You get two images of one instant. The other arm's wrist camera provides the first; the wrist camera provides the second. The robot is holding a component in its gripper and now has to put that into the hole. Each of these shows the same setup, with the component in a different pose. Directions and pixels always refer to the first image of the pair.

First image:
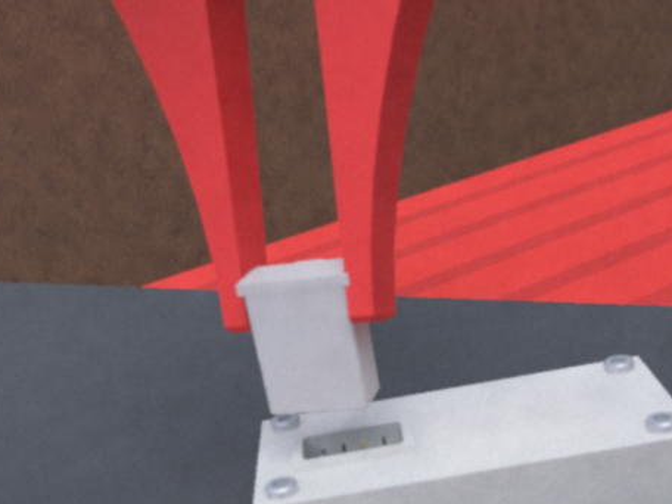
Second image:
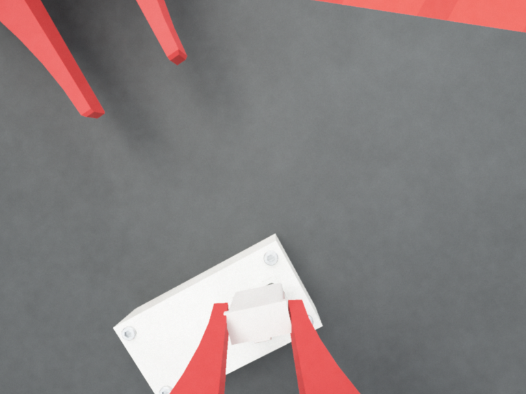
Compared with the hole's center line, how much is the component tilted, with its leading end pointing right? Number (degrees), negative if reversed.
0.0
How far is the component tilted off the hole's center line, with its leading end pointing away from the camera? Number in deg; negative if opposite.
0.0
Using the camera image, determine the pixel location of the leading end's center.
(325, 401)
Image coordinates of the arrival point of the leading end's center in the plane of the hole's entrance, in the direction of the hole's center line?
(335, 451)
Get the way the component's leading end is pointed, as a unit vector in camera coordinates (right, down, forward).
[0.16, 0.87, 0.47]
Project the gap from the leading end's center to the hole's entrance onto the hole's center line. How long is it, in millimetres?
11 mm

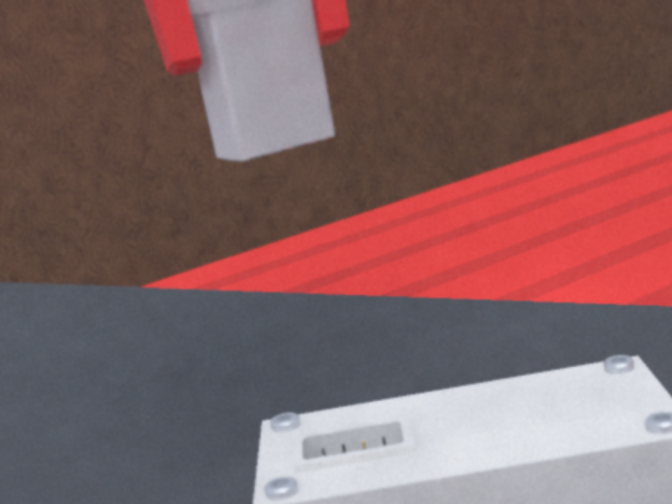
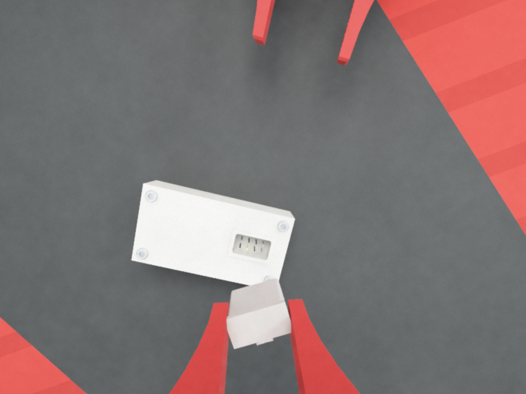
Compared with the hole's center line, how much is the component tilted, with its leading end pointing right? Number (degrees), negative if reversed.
0.0
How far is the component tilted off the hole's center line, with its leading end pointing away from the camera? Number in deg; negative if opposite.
0.0
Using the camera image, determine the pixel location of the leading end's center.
(276, 147)
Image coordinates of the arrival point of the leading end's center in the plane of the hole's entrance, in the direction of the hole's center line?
(333, 433)
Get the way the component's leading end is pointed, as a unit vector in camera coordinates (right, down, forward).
[0.16, 0.87, 0.47]
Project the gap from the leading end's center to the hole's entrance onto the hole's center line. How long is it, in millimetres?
57 mm

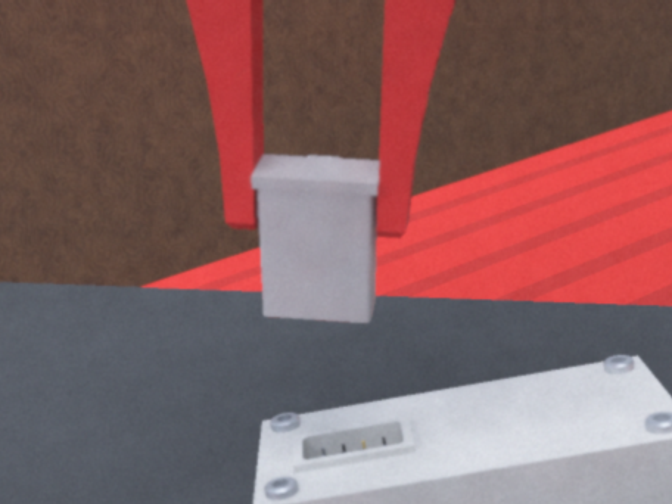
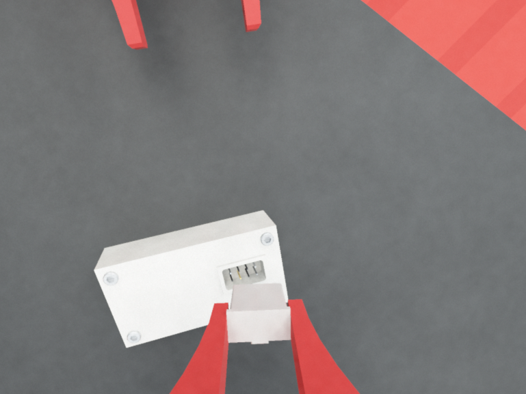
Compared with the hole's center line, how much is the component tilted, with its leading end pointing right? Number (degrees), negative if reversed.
-9.6
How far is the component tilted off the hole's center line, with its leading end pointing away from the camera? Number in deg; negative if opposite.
10.0
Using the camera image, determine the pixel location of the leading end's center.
(320, 307)
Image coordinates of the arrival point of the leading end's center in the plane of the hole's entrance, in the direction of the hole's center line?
(347, 450)
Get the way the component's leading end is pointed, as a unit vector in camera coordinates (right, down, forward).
[-0.02, 0.80, 0.61]
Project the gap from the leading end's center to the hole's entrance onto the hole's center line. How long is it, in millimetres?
29 mm

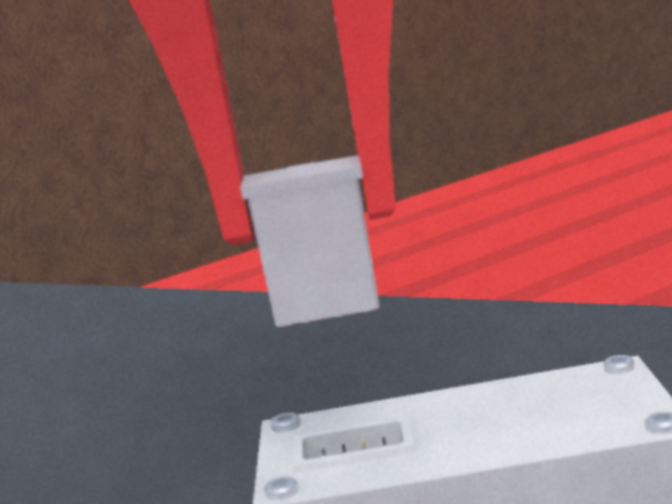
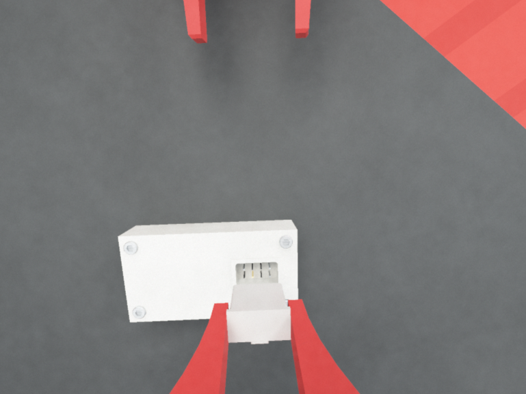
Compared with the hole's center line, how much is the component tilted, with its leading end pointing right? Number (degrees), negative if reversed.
0.0
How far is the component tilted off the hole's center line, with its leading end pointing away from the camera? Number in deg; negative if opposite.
0.0
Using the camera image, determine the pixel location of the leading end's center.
(327, 310)
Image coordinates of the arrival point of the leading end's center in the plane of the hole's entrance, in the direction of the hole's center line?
(352, 440)
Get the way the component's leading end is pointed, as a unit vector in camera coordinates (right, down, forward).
[0.16, 0.87, 0.47]
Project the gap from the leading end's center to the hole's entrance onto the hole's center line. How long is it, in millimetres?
27 mm

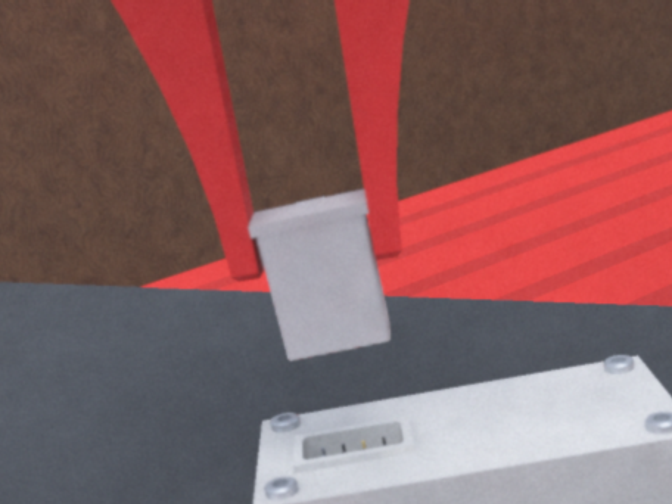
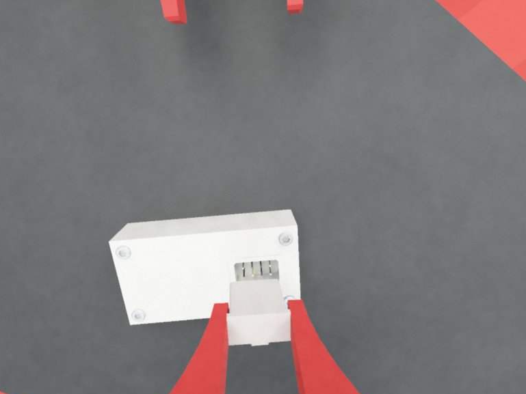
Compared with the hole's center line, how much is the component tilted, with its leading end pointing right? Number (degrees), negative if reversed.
2.4
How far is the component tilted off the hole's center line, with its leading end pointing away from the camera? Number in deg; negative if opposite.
0.0
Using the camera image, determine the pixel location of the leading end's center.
(339, 342)
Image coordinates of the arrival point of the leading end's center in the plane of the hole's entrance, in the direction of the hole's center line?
(358, 442)
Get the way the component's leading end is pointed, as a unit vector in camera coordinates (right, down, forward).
[0.20, 0.86, 0.47]
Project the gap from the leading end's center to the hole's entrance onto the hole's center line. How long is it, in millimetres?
21 mm
